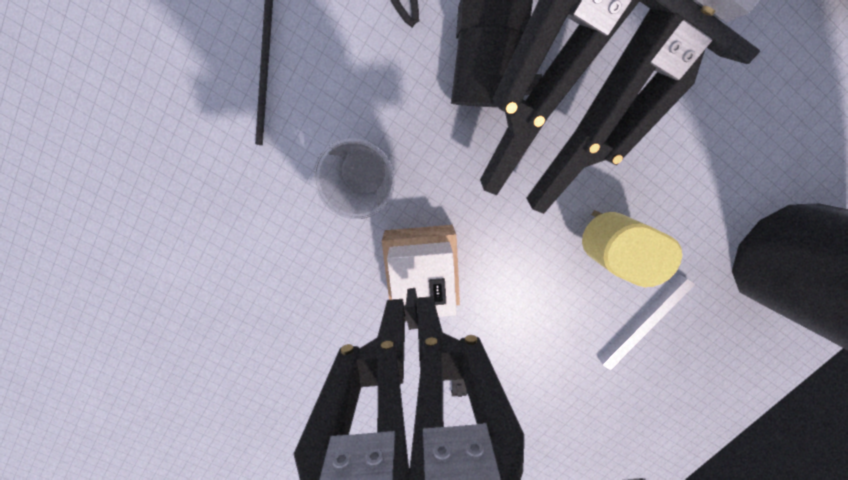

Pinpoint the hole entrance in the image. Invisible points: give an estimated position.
[437, 292]

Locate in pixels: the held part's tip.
[413, 296]

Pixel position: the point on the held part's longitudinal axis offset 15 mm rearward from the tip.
[412, 311]

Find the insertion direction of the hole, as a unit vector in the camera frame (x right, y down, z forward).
[-0.03, -0.32, 0.95]

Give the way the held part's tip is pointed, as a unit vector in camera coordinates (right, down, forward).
[0.01, -0.34, 0.94]

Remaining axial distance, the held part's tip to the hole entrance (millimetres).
12.9 mm

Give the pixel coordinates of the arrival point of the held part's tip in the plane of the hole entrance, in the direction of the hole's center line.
[413, 286]

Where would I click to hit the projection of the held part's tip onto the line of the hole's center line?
[439, 304]

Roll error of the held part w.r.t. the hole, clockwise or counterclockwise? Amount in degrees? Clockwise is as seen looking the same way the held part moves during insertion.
5° counterclockwise

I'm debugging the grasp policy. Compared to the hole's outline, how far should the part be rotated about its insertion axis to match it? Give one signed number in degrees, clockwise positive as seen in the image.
5°

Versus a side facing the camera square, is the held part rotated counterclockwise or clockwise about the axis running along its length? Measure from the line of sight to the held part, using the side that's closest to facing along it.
Counterclockwise

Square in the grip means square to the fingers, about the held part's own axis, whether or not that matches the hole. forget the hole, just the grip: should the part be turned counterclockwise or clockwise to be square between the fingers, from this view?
clockwise

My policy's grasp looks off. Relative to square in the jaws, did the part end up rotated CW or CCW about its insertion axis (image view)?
CCW

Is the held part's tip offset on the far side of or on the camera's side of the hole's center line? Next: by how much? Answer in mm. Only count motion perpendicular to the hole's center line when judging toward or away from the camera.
5.4 mm to the camera's side
